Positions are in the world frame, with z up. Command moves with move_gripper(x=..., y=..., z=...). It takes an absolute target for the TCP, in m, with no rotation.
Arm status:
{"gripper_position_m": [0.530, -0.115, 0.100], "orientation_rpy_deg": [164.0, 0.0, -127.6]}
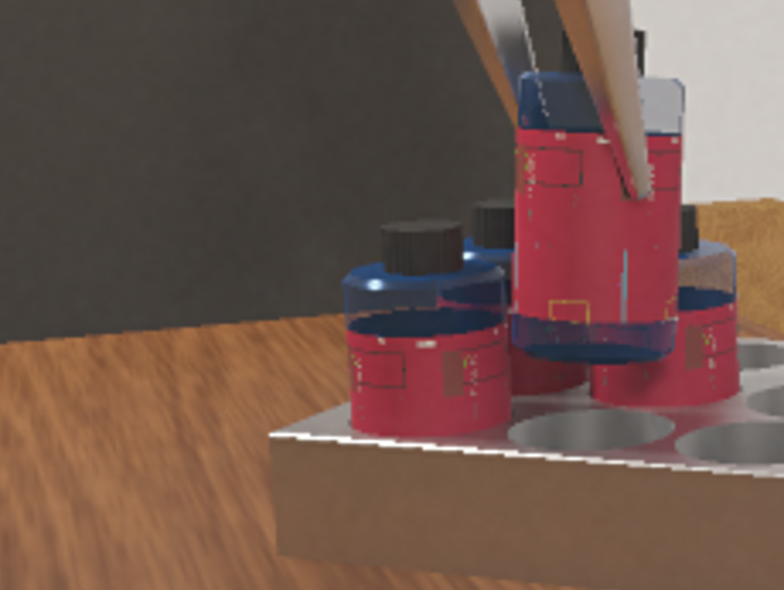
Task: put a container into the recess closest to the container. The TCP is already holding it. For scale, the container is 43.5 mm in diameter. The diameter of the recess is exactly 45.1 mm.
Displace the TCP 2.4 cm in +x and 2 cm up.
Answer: move_gripper(x=0.554, y=-0.115, z=0.120)
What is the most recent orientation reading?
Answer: [164.0, 0.0, -127.6]
